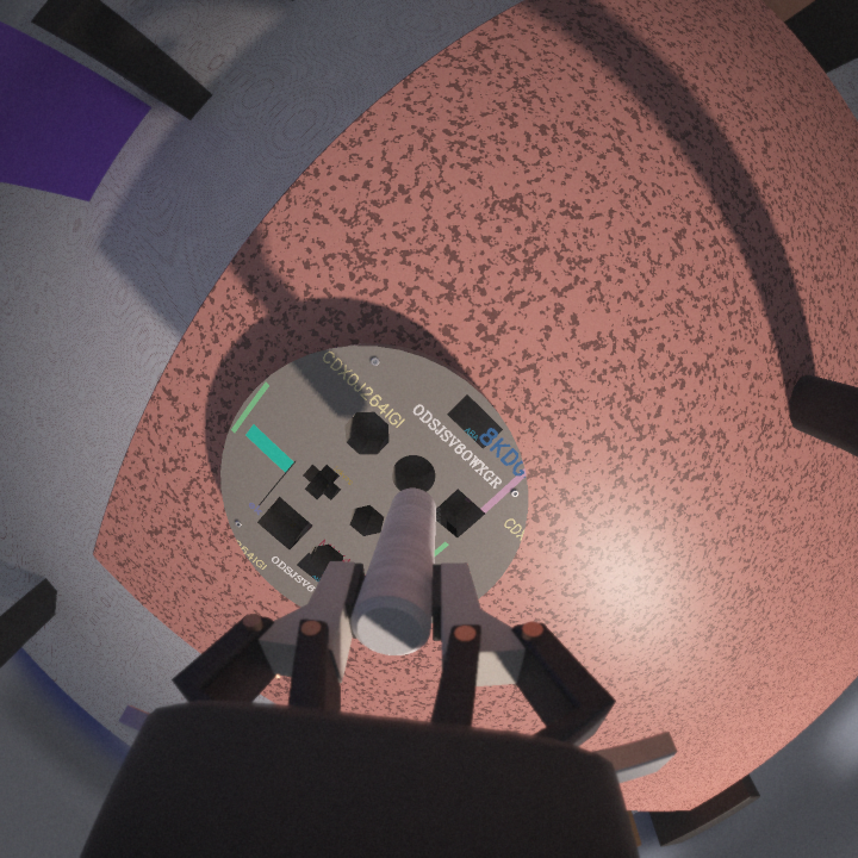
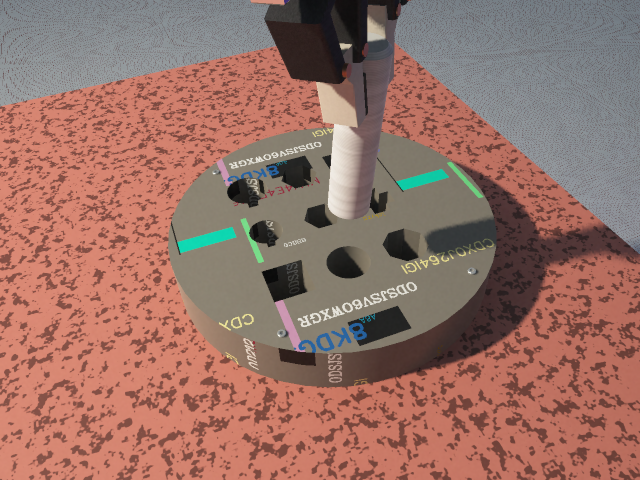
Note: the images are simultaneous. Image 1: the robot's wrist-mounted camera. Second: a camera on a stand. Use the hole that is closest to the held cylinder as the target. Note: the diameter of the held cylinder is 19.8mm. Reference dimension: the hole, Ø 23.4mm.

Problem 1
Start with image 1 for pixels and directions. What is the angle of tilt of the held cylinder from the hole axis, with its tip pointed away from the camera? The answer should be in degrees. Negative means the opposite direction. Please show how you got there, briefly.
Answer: If it were straight, the held cylinder would be seen about 27° from end-on
It's seen about 22° from end-on
Its tail end leans 27 - 22 = 5° towards the camera, so its tip points away from the camera
Answer: 5
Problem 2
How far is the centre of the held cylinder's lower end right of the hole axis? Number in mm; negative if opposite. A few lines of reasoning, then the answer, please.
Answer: Tip at (413, 507), hole at (413, 475)
Gap along the axis ≈ 40.1 mm
Pushed straight in, it lands at (418, 474)
Its miss has a component of 4.2 px right
Scale that way ≈ 1.87 px/mm
Offset = 4.2 / 1.87 = 2.2 mm
Answer: 2.2
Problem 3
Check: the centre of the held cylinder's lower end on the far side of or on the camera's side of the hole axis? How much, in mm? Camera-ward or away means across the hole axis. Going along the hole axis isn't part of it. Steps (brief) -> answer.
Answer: Image 1: tip at (413, 507), hole at (413, 475)
Image 2: tip at (348, 207), hole at (348, 261)
Let g be the gap along the axis, d the offset away from image 1's camera, and s the offset to the right in image 1
s ≈ 2.3 mm
In image 1 it looks 13.9 mm out along the axis: 0.38 g + 0.93 d - 0.01 s = 13.9
In image 2 it looks 25.5 mm out along the axis: 0.68 g + 0.38 d - 0.62 s = 25.5
Solving: g = 40.5 mm, d = -1.6 mm
Answer: Camera's side, 1.6 mm
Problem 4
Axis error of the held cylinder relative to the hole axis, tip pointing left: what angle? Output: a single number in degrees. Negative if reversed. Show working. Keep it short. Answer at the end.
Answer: Tip at (413, 507)
50 mm back along its center line: (402, 565)
If it were straight, that would be at (404, 577)
The difference has a component of 3.9 px left
At about 3.16 px/mm, that's 3.9 / 3.16 = 1.2 mm
Its tail end leans asin(1.2 / 50) = 1° that way, so its tip points right
Answer: -1
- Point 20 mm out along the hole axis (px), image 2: (348, 234)
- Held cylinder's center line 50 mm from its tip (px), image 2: (358, 118)
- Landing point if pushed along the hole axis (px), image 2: (348, 265)
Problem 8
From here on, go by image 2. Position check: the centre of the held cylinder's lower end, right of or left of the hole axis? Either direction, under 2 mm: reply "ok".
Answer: ok
